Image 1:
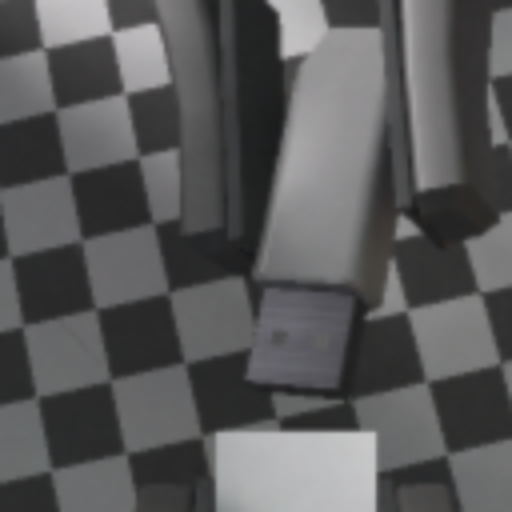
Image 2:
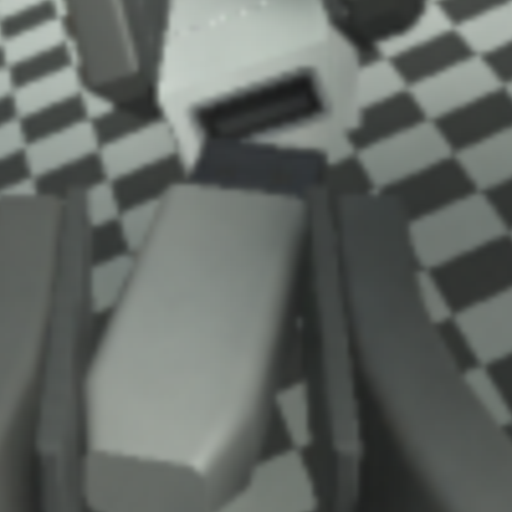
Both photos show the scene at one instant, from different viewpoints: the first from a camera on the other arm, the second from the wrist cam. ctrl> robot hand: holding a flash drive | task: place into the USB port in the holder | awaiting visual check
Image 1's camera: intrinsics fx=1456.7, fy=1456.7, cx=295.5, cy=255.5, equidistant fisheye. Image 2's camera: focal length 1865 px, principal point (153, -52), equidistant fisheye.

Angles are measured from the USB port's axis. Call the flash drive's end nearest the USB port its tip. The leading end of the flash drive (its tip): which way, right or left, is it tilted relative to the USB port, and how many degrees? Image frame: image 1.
Left, 11.2°
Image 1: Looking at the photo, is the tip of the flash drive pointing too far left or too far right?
It's pointing too far left.
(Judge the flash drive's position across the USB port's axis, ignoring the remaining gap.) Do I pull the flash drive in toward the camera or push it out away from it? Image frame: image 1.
Pull it in toward the camera, 2 mm.
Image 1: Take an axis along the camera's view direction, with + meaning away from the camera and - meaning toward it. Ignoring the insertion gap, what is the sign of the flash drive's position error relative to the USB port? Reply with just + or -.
+
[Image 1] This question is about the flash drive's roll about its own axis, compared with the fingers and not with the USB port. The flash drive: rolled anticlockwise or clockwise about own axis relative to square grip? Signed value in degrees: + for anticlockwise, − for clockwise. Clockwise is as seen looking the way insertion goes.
0.7
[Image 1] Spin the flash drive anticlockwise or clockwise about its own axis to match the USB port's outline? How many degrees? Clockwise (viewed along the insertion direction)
anticlockwise, 22.0°
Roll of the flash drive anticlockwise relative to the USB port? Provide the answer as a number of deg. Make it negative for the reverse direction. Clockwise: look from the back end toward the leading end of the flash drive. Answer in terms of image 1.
-22.0
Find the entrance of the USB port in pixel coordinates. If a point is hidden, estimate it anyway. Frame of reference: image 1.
(296, 440)
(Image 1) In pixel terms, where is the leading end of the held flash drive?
(297, 392)
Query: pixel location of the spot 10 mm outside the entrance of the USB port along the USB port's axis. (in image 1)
(296, 355)
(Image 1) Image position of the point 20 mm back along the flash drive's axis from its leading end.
(329, 233)
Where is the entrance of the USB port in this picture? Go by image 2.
(259, 111)
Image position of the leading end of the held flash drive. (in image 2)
(265, 161)
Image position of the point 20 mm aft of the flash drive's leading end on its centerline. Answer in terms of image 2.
(219, 286)
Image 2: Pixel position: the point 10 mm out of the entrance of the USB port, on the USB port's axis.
(257, 161)
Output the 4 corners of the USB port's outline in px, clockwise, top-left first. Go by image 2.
(193, 110), (309, 71), (325, 111), (211, 149)
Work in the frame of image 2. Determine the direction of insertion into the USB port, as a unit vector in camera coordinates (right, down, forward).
[0.07, -0.40, 0.92]
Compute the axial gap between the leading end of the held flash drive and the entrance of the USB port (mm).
6 mm
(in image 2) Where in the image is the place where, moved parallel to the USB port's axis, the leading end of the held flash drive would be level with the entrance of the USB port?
(266, 130)
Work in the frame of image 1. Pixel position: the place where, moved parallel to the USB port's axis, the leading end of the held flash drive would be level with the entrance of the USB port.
(297, 444)
